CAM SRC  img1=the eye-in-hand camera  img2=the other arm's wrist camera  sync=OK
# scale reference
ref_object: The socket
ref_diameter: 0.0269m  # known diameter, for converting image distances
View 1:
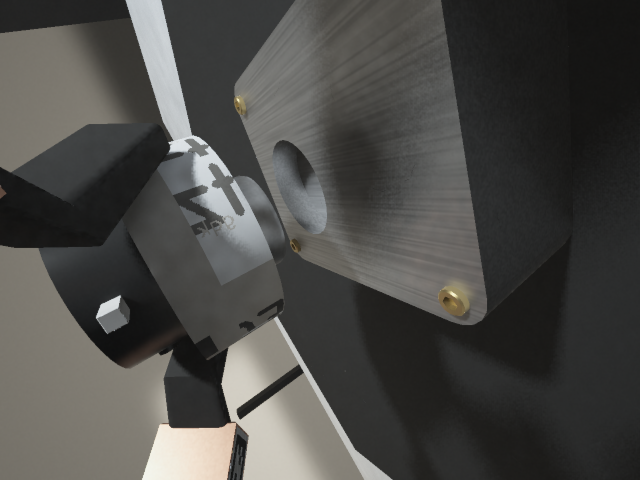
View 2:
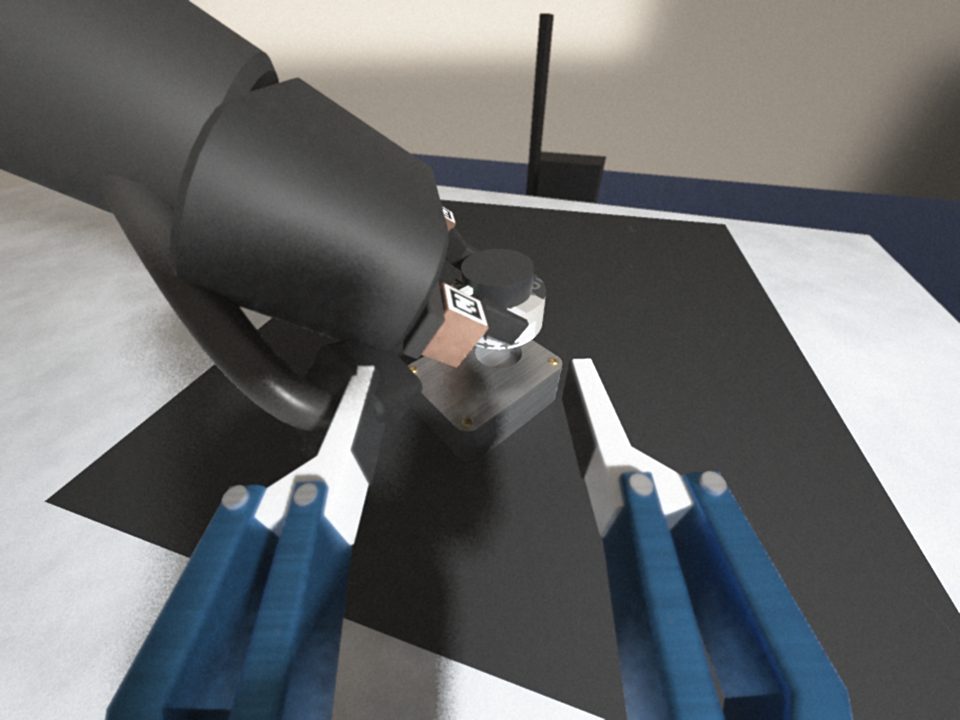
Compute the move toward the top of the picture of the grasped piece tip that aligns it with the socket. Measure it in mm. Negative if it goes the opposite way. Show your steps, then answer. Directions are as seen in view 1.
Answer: Tip at x=261, y=219, socket at x=297, y=189
Gap along the axis ≈ 11.9 mm
Pushed straight in, it lands at x=299, y=202
Its miss has a component of 12.0 px toward the bottom of the picture
Scale that way ≈ 3.63 px/mm
Offset = 12.0 / 3.63 = 3.3 mm
Answer: 3.3
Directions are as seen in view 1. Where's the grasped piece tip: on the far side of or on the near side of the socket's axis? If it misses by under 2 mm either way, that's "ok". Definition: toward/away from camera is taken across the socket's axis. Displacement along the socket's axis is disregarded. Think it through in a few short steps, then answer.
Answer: View 1: tip at x=261, y=219, socket at x=297, y=189
View 2: tip at x=497, y=330, socket at x=498, y=351
Let g be the gap along the axis, d the offset away from view 1's camera, and s the offset downward in view 1
s ≈ 3.3 mm
In view 1 it looks 12.0 mm out along the axis: 0.92 g + 0.4 d - 0.01 s = 12.0
In view 2 it looks -1.1 mm across the axis (right is positive): 0.58 d - 0.81 s = -1.1
Solving: g = 11.9 mm, d = 2.7 mm
Answer: Far side
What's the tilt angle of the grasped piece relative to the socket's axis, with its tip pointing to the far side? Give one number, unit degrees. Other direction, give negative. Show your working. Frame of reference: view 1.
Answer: Tip at x=261, y=219
30 mm back along its center line: x=144, y=272
If it were straight, that would be at x=144, y=272
The difference has a component of 0.8 px to the near side
At about 0.63 px/mm, that's 0.8 / 0.63 = 1.3 mm
Its rear end leans asin(1.3 / 30) = 2° that way, so its tip points to the far side
Answer: 2
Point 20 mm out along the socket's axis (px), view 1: x=229, y=219
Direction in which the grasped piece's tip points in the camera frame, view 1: [0.79, -0.44, 0.43]
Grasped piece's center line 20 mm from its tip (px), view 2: x=497, y=301
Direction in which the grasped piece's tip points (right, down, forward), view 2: [0.04, 0.71, 0.70]
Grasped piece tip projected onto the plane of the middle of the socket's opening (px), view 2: x=496, y=347
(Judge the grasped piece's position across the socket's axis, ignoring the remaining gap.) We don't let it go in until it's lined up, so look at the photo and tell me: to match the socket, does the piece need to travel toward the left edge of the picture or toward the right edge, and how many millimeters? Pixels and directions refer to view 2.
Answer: Toward the right edge, 1.1 mm
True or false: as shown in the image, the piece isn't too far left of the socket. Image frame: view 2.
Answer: False
